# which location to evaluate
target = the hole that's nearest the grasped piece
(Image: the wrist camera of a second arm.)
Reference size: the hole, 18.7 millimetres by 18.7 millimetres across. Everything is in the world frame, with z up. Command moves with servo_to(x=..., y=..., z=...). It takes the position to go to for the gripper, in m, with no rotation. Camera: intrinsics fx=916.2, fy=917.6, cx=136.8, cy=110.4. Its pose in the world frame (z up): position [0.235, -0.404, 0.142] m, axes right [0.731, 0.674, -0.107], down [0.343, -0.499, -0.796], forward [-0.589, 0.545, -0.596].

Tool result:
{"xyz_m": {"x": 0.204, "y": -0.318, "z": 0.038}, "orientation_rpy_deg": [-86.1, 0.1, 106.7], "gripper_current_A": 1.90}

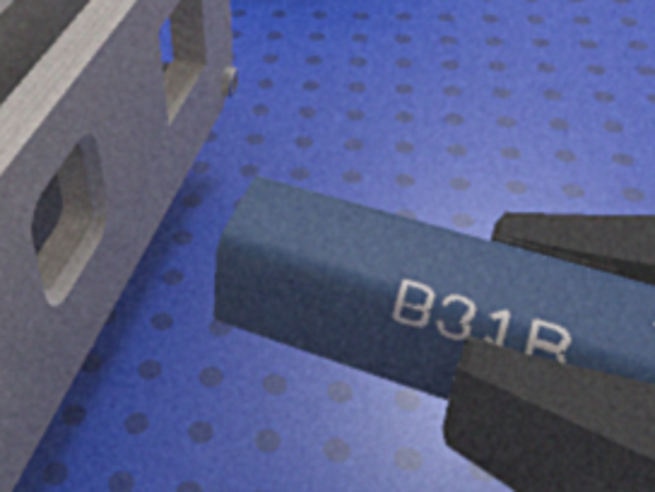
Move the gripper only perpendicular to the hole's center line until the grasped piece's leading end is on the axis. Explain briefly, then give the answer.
Now at {"x": 0.204, "y": -0.318, "z": 0.038}
Move by {"x": 0.001, "y": -0.004, "z": 0.003}
x: 0.204 + 0.001 = 0.205
y: -0.318 - 0.004 = -0.322
z: 0.038 + 0.003 = 0.041
So: servo_to(x=0.205, y=-0.322, z=0.041)
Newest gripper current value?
1.90 A
